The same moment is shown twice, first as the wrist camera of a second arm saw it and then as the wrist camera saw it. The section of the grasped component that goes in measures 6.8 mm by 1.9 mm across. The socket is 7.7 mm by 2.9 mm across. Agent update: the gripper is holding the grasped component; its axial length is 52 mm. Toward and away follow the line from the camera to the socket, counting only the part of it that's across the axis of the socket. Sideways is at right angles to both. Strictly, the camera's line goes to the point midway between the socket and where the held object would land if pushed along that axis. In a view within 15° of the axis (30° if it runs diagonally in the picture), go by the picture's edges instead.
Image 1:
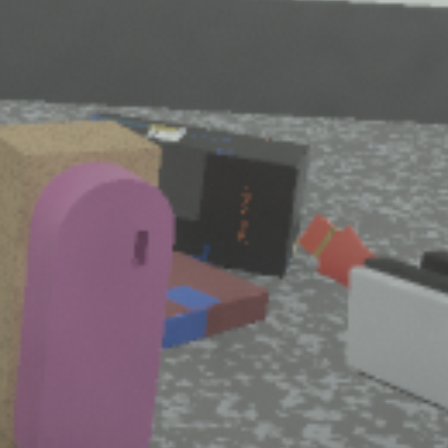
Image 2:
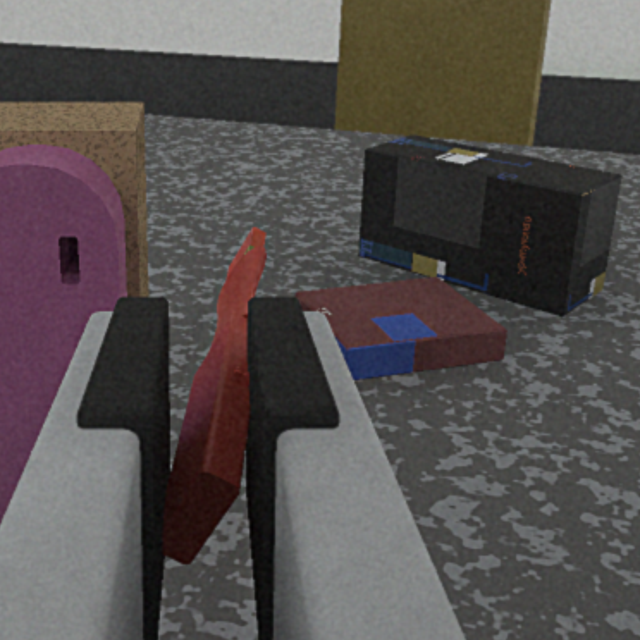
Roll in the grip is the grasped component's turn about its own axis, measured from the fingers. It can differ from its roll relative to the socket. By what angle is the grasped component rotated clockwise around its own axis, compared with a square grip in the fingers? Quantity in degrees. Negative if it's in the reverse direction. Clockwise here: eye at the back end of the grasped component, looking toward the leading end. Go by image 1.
27
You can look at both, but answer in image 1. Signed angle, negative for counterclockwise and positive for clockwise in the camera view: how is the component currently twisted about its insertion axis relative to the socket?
28°
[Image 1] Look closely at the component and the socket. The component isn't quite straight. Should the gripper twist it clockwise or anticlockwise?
anticlockwise
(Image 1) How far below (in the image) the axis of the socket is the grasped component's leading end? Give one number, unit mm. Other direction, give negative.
-20.6
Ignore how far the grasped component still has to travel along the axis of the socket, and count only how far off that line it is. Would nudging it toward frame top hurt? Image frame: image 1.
Yes
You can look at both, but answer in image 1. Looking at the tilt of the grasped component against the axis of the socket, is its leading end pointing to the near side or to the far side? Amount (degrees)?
far side, 4°
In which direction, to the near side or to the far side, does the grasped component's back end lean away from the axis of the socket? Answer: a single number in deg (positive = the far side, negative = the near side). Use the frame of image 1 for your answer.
-4
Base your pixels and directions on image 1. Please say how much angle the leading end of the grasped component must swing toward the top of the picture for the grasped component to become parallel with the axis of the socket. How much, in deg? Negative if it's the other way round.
-7
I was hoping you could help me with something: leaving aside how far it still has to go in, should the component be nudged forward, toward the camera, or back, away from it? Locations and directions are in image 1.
forward
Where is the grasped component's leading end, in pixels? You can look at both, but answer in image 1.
[310, 229]
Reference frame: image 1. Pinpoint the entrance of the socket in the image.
[140, 249]
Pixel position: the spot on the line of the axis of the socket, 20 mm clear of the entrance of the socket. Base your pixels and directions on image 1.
[194, 286]
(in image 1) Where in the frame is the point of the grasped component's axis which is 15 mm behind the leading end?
[350, 262]
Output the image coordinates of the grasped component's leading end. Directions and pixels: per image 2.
[247, 249]
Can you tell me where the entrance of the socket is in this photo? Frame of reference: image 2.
[69, 260]
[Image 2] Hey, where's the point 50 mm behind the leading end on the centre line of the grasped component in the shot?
[198, 504]
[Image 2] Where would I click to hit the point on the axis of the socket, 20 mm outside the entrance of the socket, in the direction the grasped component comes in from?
[48, 315]
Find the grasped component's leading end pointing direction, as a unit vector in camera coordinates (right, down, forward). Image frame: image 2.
[0.12, -0.44, 0.89]
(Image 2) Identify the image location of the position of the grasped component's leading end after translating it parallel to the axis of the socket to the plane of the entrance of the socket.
[242, 204]
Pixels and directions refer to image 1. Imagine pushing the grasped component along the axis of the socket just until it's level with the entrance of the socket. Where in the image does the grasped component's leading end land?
[255, 199]
